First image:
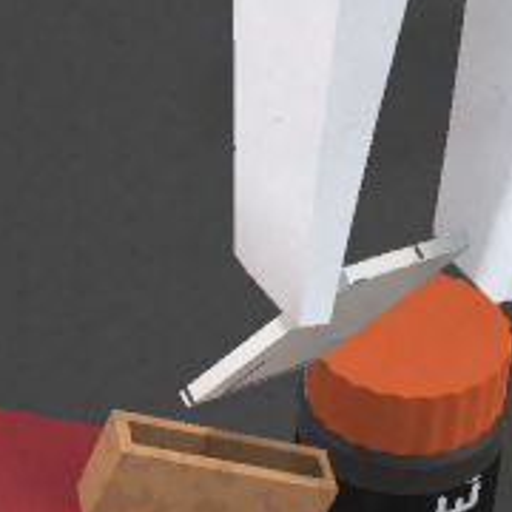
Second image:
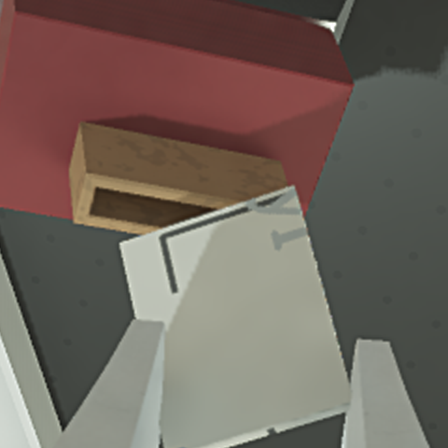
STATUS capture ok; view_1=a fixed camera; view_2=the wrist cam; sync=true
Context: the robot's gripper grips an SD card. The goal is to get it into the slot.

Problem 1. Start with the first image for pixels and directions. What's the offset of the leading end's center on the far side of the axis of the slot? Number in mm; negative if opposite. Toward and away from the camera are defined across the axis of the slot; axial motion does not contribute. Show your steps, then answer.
The first image: leading end at (247, 377), slot at (228, 448)
The second image: leading end at (207, 217), slot at (186, 218)
Let g be the gap along the axis, d the offset away from the first image's camera, and s the offset to the right in the first image
s ≈ -1.9 mm
In the first image it looks 9.0 mm out along the axis: 0.82 g + 0.57 d = 9.0
In the second image it looks 0.4 mm out along the axis: 0.55 g - 0.5 d + 0.67 s = 0.4
Solving: g = 7.5 mm, d = 4.9 mm
So: 4.9

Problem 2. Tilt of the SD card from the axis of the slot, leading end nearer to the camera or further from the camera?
further

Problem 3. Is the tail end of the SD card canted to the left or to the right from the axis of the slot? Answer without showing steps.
right

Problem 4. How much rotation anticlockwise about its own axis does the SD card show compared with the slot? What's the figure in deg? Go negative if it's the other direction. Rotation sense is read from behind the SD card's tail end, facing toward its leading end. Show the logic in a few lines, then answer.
Across its leading end, its midline runs from (243, 370) to (251, 385)
Matched to the slot, that would run from (247, 370) to (247, 385)
So it's rolled about 34° anticlockwise
So: 34

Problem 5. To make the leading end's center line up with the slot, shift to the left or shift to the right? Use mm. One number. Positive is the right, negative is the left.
1.9

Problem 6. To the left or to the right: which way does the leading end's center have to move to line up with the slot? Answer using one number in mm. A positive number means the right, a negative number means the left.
1.9

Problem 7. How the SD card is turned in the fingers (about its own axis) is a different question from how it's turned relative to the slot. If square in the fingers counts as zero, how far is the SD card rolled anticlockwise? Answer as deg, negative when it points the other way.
15

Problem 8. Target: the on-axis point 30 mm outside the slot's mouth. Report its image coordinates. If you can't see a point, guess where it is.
(325, 262)

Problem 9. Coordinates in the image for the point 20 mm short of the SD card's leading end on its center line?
(346, 303)

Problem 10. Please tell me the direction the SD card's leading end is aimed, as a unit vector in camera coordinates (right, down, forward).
[-0.60, 0.39, 0.70]

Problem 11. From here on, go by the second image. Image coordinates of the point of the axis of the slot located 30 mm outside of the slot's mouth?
(214, 355)

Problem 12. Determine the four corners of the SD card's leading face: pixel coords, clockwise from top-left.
(119, 242), (293, 184), (296, 193), (124, 249)

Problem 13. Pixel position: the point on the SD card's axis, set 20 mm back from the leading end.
(240, 349)

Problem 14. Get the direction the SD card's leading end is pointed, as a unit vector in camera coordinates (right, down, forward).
[-0.21, -0.91, 0.36]

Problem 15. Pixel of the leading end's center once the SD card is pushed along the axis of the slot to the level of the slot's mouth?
(200, 186)

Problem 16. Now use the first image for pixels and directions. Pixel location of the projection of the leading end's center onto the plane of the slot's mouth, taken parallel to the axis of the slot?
(224, 422)

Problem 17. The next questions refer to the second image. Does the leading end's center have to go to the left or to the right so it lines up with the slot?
left

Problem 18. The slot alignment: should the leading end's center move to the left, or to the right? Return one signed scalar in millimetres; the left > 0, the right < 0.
2.8

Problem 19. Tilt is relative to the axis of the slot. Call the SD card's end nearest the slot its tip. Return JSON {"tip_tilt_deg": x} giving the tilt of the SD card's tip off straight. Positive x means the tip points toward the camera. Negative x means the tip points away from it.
{"tip_tilt_deg": 23}

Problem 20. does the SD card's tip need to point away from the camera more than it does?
yes

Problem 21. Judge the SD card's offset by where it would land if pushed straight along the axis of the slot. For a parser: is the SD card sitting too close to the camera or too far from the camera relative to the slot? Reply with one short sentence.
It is too close to the camera.

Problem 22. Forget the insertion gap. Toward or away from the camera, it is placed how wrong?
Too much toward the camera
